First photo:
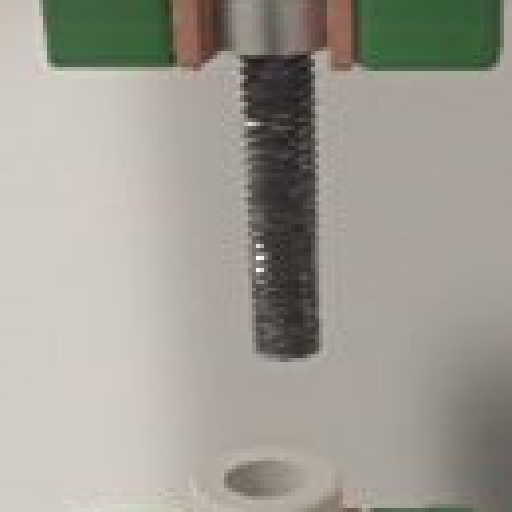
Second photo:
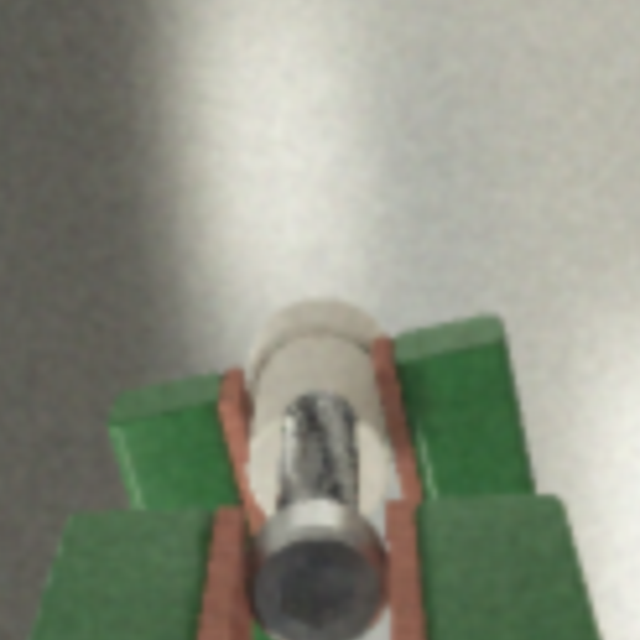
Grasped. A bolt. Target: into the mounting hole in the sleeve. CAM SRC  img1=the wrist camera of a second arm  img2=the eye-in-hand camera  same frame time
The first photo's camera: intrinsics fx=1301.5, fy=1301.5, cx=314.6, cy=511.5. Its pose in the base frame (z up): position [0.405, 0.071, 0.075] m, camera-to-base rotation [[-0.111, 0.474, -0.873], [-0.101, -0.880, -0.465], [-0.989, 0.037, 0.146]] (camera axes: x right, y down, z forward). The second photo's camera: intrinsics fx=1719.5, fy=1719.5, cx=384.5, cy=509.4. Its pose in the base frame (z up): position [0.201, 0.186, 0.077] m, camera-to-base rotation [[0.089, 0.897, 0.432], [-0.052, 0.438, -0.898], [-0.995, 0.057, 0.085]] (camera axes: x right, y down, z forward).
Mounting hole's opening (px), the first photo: [266, 478]
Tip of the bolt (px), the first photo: [287, 350]
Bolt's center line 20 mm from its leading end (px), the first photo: [281, 168]
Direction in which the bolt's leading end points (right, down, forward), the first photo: [0.02, 0.88, 0.48]
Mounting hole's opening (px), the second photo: [319, 473]
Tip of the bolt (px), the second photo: [319, 422]
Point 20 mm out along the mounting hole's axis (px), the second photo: [317, 553]
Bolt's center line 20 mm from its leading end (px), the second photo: [318, 504]
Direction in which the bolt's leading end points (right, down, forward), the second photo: [-0.03, -0.43, 0.90]
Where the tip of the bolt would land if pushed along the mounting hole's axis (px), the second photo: [320, 385]
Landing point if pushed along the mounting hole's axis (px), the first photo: [290, 436]

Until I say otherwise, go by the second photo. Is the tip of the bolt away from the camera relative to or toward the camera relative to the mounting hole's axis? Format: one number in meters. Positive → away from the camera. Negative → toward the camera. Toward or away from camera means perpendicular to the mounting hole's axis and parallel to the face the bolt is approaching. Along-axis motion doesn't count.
-0.0107

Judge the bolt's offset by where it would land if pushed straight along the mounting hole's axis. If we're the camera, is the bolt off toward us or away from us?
toward us
